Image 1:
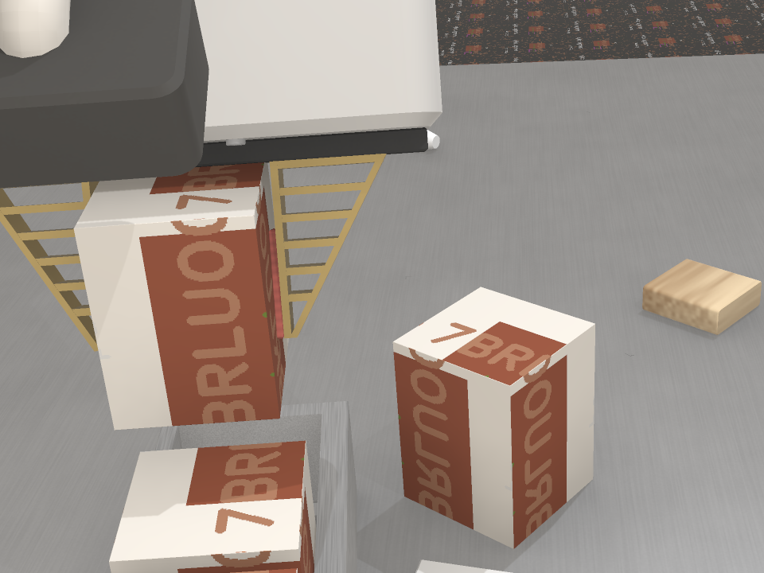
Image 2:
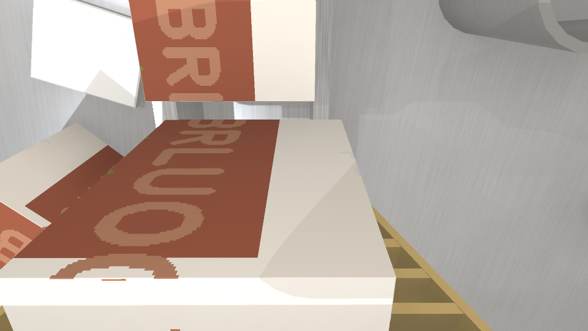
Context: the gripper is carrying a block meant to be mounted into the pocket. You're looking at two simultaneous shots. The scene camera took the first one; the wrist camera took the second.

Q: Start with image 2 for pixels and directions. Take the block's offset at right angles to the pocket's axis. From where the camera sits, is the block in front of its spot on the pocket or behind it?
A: in front
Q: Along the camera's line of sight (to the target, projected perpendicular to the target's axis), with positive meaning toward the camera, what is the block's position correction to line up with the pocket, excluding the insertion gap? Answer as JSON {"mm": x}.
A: {"mm": -5}
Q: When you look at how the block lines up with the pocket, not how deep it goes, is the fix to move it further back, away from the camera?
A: Yes
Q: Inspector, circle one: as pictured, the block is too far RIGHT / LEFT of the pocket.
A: Right
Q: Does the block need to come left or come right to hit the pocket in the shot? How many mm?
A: Left, 5 mm
